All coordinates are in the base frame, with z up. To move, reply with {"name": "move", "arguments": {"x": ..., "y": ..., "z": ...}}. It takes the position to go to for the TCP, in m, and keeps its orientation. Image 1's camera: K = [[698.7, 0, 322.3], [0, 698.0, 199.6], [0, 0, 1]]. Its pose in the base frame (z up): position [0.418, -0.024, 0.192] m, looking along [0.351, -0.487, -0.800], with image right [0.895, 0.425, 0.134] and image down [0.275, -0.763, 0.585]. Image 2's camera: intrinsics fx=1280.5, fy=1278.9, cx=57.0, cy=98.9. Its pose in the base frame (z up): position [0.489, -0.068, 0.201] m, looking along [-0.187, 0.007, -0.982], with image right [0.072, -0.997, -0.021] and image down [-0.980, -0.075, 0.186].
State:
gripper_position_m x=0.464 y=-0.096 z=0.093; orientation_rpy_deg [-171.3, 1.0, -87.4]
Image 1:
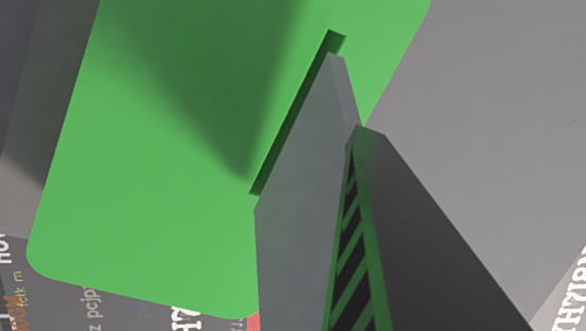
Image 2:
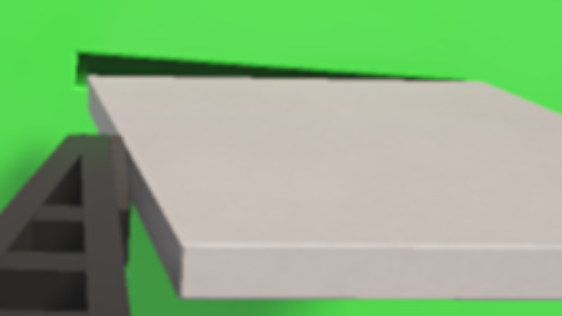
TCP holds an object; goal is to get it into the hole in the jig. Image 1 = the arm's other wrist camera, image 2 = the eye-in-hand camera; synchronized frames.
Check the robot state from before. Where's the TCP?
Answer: x=0.464 y=-0.096 z=0.093
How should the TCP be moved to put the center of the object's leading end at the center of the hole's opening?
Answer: {"name": "move", "arguments": {"x": 0.464, "y": -0.095, "z": 0.086}}
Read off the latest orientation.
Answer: [-171.3, 1.0, -87.4]
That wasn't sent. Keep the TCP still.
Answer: {"name": "move", "arguments": {"x": 0.464, "y": -0.096, "z": 0.093}}
